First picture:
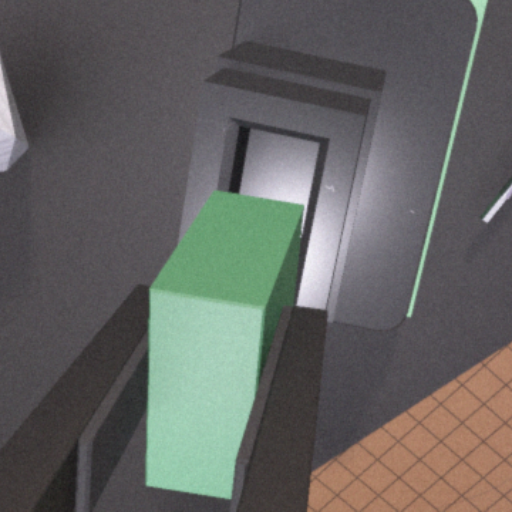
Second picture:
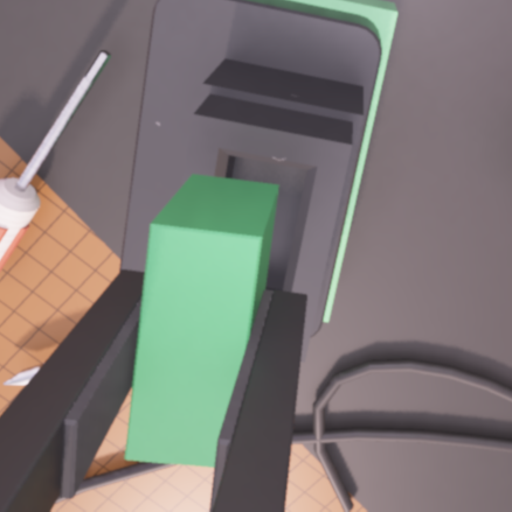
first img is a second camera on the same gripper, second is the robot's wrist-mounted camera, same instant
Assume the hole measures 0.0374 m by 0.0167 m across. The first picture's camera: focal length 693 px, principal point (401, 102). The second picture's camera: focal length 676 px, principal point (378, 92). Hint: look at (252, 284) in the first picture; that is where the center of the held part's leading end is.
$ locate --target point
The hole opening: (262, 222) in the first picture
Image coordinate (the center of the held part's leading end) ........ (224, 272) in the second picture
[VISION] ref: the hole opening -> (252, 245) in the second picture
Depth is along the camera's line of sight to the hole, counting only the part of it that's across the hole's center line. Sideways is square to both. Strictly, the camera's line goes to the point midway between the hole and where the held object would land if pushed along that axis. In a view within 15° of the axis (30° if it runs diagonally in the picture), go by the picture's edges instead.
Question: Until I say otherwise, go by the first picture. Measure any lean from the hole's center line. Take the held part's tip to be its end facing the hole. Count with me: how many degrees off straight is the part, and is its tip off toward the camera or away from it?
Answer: 8 degrees, toward the camera.
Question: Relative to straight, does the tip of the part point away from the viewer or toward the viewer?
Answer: toward
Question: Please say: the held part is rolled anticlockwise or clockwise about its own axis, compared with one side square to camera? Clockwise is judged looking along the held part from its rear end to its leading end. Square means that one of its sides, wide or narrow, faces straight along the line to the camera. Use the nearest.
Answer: anticlockwise
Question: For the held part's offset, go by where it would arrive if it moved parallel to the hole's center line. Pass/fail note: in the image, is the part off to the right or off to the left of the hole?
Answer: Off to the right
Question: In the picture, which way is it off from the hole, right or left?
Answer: right
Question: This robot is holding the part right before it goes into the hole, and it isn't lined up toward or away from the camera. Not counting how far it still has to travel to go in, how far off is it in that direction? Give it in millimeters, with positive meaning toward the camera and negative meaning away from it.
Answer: -2.8 mm
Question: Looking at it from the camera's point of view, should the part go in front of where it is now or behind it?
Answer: front
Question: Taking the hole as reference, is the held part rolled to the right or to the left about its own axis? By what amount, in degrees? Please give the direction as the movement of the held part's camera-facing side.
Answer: 3° left
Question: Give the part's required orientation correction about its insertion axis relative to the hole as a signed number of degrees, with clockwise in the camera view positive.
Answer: 3°
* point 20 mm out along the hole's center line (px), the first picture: (238, 265)
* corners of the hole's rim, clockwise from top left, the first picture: (236, 128), (318, 145), (286, 310), (209, 294)
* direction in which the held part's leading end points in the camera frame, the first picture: [0.06, -0.35, 0.93]
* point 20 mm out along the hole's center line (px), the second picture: (235, 296)
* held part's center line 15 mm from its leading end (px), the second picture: (209, 308)
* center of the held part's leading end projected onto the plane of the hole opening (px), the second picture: (241, 227)
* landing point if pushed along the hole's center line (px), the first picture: (272, 241)
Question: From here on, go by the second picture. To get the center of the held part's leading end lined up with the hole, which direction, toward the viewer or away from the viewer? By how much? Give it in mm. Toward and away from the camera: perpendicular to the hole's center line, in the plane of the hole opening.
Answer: 3.3 mm away
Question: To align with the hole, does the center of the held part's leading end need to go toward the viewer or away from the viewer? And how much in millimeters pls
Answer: 3.3 mm away
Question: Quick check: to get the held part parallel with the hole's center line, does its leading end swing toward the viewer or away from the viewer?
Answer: toward
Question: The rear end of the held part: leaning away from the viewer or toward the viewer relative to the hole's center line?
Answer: toward
